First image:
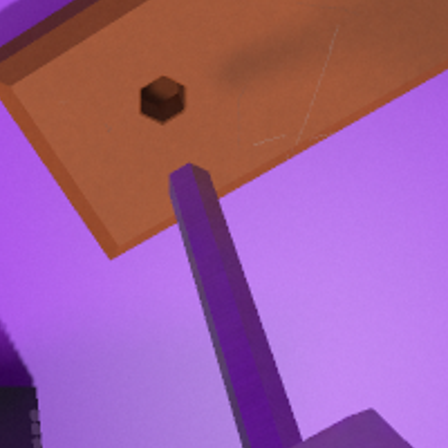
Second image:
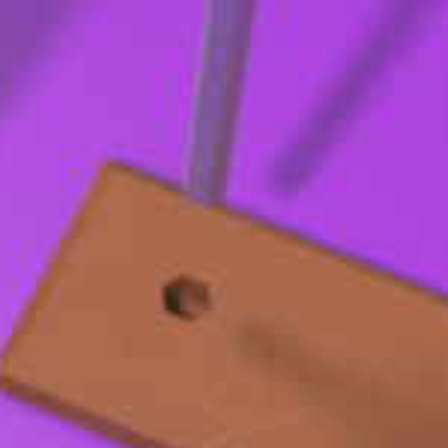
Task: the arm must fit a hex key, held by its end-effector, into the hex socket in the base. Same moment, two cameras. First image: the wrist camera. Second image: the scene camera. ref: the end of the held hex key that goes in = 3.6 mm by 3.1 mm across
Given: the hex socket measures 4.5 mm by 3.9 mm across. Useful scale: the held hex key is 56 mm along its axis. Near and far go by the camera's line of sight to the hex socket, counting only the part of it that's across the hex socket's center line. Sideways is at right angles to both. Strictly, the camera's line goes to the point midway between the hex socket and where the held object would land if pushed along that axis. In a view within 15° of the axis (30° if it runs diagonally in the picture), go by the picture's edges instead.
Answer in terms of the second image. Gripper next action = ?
It's lined up and straight, so guide it straight in.
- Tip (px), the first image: (188, 181)
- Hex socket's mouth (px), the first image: (162, 100)
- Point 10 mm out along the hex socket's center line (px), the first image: (177, 144)
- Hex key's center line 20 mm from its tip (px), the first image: (227, 302)
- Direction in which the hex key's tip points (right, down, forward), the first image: [0.05, -0.53, 0.85]
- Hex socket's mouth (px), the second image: (187, 297)
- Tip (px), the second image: (203, 190)
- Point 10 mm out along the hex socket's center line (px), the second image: (195, 240)
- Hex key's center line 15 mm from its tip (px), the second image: (218, 86)
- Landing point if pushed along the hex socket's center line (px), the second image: (188, 295)
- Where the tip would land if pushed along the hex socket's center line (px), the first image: (161, 98)
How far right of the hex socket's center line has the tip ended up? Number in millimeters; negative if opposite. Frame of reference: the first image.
0.0
